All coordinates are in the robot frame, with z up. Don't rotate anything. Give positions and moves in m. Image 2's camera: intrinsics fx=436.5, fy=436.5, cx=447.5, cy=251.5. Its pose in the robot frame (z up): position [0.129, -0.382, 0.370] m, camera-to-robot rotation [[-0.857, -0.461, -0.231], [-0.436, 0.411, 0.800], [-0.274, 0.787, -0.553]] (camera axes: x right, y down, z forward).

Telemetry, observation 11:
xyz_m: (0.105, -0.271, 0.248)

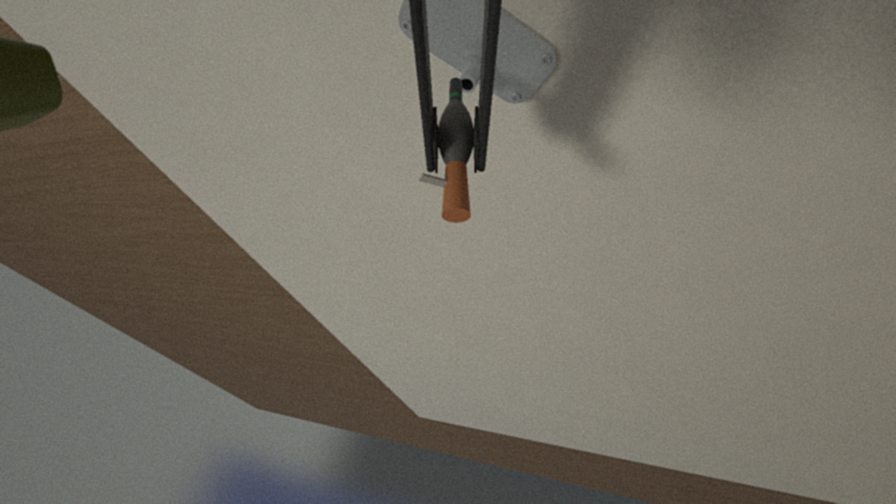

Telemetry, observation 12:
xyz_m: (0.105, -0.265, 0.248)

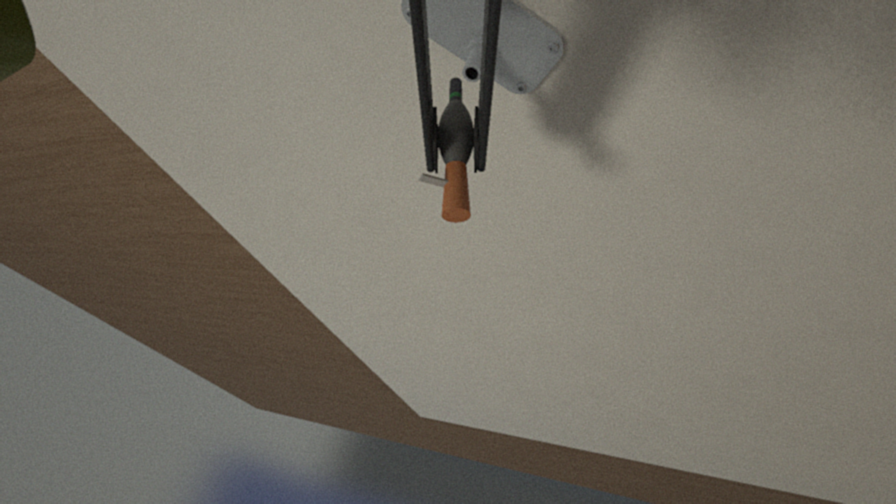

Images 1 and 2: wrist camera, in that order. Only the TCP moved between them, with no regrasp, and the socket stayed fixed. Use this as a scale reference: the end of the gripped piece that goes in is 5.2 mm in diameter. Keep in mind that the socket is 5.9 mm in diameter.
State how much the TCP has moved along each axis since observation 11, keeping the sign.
(0.000, 0.006, 0.000)

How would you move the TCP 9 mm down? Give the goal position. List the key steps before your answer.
Now at (0.105, -0.265, 0.248)
Move by (0.000, 0.000, -0.009)
x: 0.105 + 0.000 = 0.105
y: -0.265 + 0.000 = -0.265
z: 0.248 - 0.009 = 0.239
Answer: (0.105, -0.265, 0.239)

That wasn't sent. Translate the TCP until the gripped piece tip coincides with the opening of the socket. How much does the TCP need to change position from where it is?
(-0.005, 0.001, -0.012)
